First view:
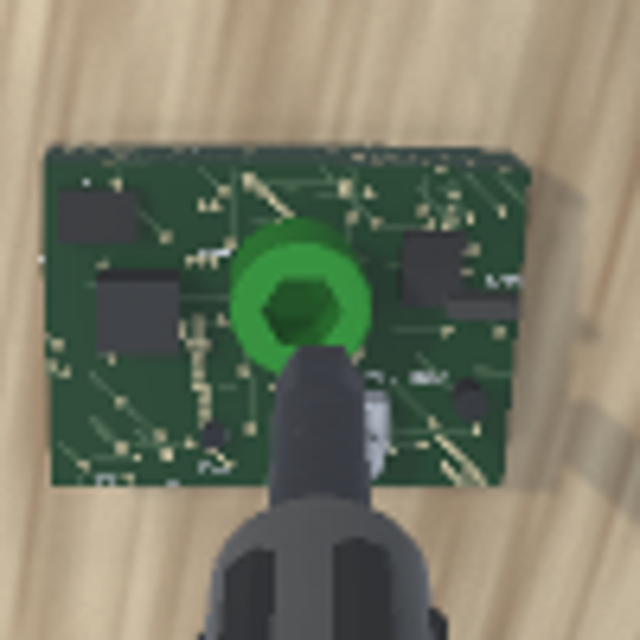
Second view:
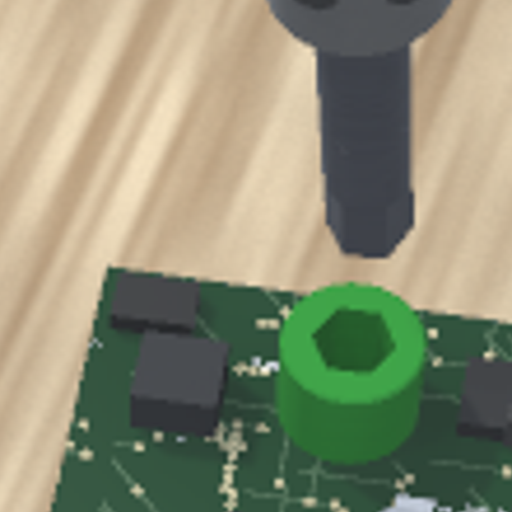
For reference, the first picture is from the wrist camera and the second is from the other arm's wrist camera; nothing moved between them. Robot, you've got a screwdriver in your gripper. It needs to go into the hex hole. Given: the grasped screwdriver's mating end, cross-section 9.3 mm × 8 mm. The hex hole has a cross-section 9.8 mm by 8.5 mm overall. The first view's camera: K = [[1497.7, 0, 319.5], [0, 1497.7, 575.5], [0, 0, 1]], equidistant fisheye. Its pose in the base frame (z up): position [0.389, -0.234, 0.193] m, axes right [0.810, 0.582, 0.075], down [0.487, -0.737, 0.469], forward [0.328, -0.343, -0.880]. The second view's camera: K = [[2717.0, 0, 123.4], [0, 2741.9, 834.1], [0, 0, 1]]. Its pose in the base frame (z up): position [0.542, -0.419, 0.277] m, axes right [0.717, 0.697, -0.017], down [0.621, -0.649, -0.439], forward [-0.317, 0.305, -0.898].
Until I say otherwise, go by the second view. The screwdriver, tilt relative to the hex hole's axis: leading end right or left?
right
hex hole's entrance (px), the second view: (353, 340)
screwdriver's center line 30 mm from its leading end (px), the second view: (363, 46)
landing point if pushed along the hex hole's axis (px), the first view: (306, 316)
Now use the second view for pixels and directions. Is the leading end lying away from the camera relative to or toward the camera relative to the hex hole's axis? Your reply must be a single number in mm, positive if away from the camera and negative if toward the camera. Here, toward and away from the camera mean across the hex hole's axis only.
-0.6
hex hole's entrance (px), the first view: (302, 312)
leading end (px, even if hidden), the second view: (369, 227)
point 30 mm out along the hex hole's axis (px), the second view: (371, 163)
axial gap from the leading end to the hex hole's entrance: 20.6 mm
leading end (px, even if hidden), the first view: (320, 377)
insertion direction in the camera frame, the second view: [0.02, 0.44, 0.90]
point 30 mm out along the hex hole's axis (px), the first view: (321, 405)
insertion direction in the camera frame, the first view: [-0.08, -0.47, 0.88]
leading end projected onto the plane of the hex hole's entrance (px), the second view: (357, 345)
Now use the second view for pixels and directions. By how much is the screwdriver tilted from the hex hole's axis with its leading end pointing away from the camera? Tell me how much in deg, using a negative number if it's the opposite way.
5
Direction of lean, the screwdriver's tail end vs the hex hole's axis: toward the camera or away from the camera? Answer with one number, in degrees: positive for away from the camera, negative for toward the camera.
-5
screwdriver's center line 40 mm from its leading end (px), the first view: (320, 590)
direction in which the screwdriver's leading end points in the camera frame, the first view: [0.00, -0.55, 0.84]
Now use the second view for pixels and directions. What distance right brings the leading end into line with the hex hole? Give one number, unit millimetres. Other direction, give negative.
-0.5
